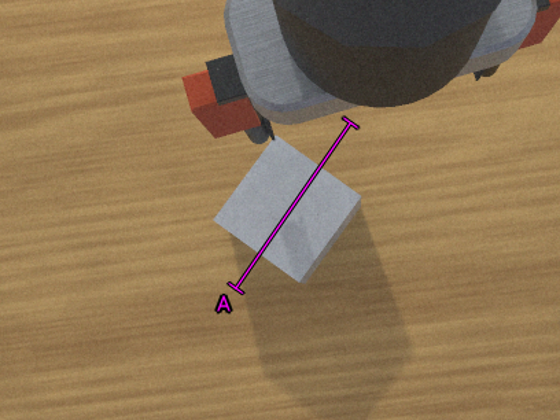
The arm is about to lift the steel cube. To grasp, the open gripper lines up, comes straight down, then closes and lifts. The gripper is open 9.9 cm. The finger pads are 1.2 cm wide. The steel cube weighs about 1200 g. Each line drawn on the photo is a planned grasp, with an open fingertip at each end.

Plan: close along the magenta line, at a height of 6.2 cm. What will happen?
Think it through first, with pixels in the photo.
Open fingertips: (235, 288) and (350, 122)
Way in: clear.
Between the pads: nothing. They close 0.9 cm short of it.
Answer: The fingers miss it, and close on air.
